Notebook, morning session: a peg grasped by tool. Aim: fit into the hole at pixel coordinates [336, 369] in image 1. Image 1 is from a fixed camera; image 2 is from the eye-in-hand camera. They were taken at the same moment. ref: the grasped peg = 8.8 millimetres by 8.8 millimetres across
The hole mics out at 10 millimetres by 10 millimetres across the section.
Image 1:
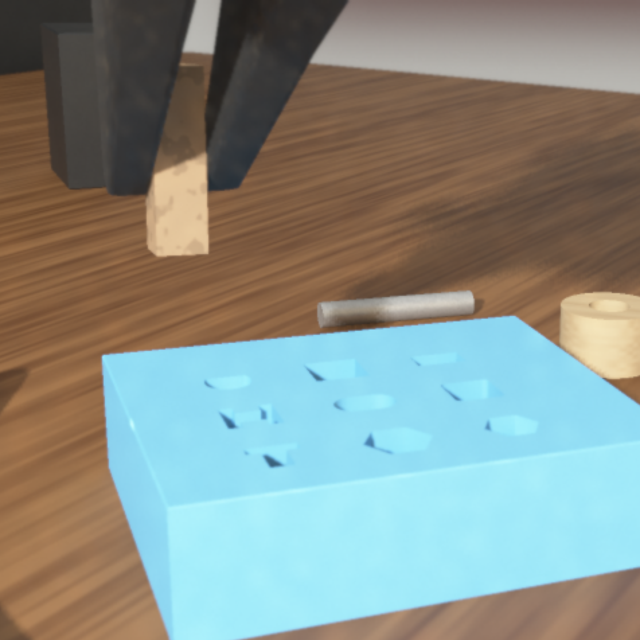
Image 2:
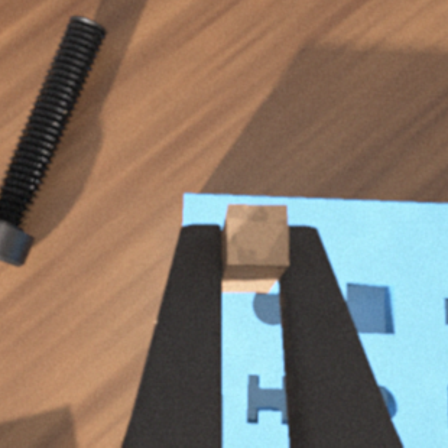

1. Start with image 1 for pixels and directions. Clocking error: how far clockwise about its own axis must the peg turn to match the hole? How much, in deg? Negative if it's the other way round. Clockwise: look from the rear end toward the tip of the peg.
+2
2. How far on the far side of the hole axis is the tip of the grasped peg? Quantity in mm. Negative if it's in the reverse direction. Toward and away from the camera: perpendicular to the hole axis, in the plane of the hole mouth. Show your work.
Tip at (177, 250), hole at (336, 369)
Gap along the axis ≈ 23.3 mm
Pushed straight in, it lands at (183, 376)
Its miss has a component of 0.7 px toward the camera
Scale that way ≈ 1.79 px/mm
Offset = 0.7 / 1.79 = 0.4 mm
So: -0.4
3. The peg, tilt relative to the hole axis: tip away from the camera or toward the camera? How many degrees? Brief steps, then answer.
If it were straight, the peg would be seen about 76° from end-on
It's seen about 80° from end-on
Its rear end leans 80 - 76 = 4° away from the camera, so its tip points toward the camera
So: 4° toward
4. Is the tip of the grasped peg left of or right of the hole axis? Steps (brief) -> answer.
Tip at (177, 250), hole at (336, 369)
Gap along the axis ≈ 23.3 mm
Pushed straight in, it lands at (183, 376)
Its miss has a component of 152.5 px left
Scale that way ≈ 5.58 px/mm
Offset = 152.5 / 5.58 = 27.3 mm
So: Left
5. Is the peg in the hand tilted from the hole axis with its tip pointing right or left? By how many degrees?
1° left
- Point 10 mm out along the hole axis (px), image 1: (335, 318)
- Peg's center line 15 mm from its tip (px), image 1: (175, 165)
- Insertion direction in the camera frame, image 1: [-0.03, 0.95, 0.29]
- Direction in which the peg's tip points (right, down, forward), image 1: [-0.03, 0.98, 0.22]
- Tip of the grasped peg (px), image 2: (243, 267)
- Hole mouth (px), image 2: (370, 308)
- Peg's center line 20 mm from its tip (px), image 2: (251, 248)
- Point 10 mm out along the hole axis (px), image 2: (379, 306)
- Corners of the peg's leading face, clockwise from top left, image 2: (219, 242), (267, 243), (268, 292), (218, 292)
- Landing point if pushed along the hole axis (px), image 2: (239, 276)
